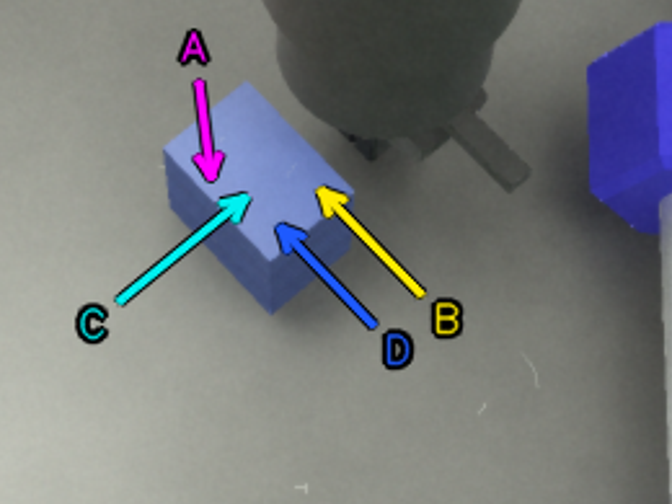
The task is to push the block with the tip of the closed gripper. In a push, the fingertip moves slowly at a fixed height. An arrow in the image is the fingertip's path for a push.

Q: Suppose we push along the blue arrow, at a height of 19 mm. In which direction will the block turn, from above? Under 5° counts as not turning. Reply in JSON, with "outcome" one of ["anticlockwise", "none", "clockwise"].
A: {"outcome": "none"}
